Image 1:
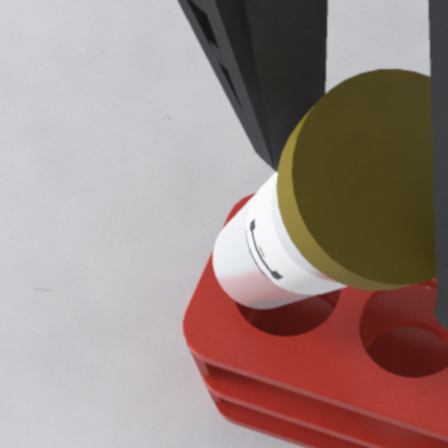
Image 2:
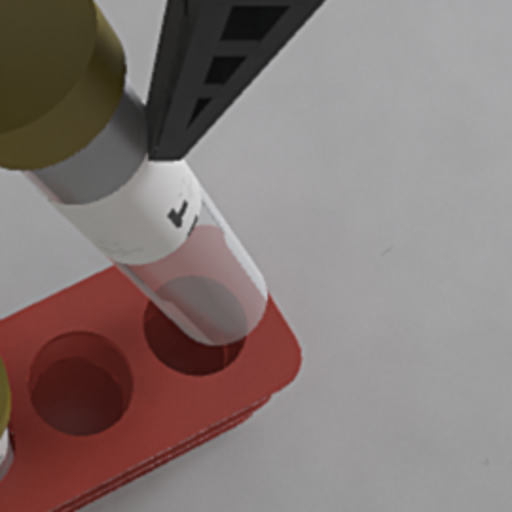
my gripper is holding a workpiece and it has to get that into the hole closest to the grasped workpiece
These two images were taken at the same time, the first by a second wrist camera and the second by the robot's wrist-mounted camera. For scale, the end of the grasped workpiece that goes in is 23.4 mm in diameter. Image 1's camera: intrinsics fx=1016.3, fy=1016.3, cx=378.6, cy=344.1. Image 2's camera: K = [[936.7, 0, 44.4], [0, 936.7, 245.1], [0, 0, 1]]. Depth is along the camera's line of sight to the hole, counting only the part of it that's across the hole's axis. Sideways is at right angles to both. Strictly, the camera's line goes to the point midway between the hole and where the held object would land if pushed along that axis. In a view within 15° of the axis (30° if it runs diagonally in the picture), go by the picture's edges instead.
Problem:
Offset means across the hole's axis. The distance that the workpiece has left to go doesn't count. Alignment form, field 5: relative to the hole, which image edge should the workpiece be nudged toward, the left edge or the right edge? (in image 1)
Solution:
Right edge
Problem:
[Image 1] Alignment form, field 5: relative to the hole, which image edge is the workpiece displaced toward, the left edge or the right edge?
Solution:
Left edge
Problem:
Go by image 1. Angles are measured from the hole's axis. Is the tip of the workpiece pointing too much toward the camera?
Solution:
No
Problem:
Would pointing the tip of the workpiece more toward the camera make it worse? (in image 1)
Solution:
No
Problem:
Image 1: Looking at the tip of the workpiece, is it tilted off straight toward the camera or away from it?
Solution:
Away
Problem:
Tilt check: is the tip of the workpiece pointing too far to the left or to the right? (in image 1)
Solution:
left
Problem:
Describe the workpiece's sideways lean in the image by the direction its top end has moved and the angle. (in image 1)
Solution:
Right, 10°
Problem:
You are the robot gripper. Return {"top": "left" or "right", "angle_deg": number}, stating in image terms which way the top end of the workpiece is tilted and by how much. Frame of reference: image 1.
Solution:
{"top": "right", "angle_deg": 10}
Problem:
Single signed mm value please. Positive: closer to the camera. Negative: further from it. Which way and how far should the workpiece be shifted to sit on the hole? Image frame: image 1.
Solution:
2.2
